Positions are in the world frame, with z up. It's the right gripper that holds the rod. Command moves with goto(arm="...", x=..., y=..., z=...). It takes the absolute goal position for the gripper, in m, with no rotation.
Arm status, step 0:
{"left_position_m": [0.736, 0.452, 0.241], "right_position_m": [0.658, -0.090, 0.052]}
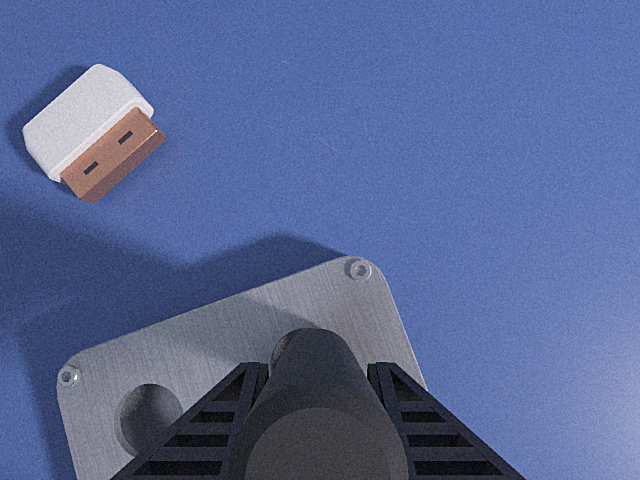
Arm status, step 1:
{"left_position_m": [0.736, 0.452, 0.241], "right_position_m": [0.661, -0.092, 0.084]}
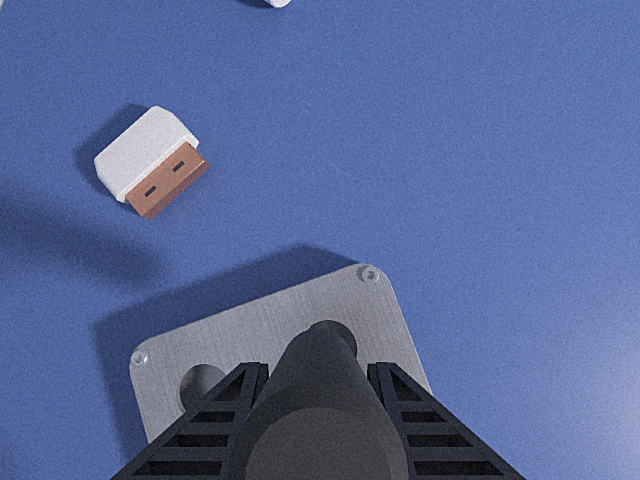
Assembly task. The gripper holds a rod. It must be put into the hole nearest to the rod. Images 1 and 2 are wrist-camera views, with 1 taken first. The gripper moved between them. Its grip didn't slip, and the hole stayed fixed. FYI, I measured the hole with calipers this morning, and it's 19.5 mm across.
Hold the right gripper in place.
goto(arm="right", x=0.661, y=-0.092, z=0.084)
